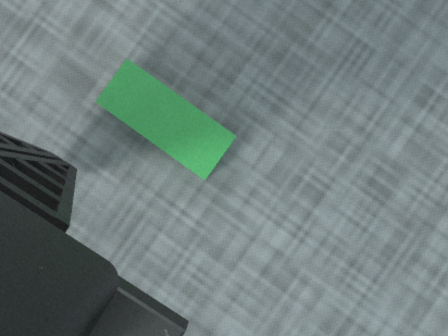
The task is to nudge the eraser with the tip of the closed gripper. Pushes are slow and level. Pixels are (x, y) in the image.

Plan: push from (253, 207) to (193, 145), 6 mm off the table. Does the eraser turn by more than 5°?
No.
